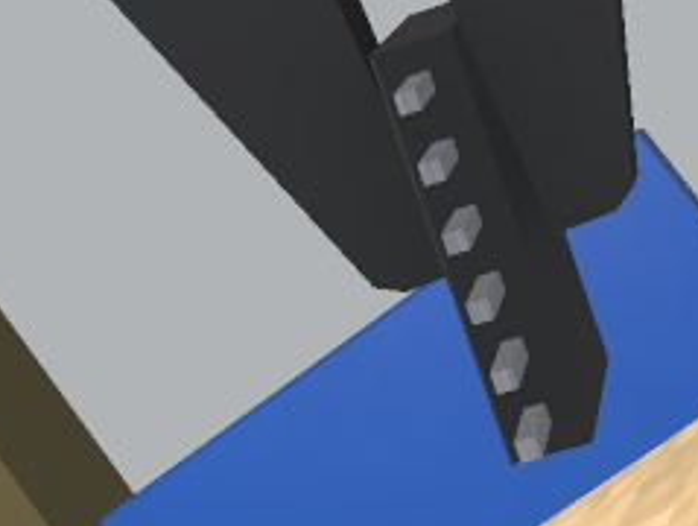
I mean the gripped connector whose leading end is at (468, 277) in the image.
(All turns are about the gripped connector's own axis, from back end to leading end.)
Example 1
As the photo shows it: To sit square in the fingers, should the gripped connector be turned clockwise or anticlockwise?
anticlockwise

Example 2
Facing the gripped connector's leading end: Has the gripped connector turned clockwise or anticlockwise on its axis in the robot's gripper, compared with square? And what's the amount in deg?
5° clockwise
